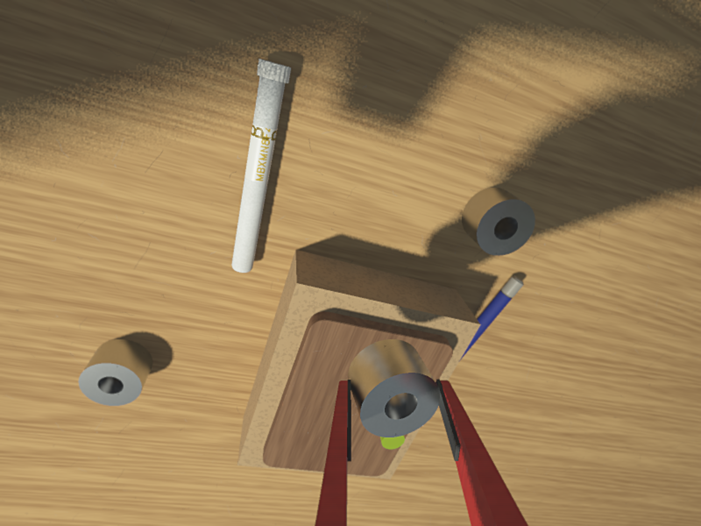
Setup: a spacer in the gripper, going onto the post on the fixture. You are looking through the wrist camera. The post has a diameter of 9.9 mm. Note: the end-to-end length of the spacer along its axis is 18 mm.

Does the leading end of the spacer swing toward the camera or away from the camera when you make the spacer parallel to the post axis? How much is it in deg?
1° toward

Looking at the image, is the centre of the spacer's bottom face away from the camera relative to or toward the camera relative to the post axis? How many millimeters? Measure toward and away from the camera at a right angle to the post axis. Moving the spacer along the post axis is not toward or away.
43 mm toward

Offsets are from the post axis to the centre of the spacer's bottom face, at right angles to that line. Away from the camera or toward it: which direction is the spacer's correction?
Away from the camera.

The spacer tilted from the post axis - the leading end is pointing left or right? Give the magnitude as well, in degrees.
6° left

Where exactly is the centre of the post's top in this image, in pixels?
(393, 441)

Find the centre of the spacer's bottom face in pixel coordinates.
(384, 369)

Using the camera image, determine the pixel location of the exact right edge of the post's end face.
(404, 438)

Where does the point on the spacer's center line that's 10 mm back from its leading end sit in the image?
(393, 389)

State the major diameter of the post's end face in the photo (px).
24

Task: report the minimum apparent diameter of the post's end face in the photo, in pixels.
15

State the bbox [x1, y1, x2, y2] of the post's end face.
[381, 433, 404, 449]

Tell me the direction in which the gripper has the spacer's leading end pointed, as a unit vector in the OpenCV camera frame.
[-0.23, -0.42, 0.88]

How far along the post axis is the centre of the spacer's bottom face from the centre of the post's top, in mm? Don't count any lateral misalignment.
3 mm

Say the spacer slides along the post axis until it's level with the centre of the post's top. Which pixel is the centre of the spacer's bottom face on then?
(382, 365)

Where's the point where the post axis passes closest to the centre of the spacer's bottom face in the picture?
(394, 446)

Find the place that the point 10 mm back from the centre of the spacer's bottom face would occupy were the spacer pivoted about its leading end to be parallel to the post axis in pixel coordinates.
(390, 390)
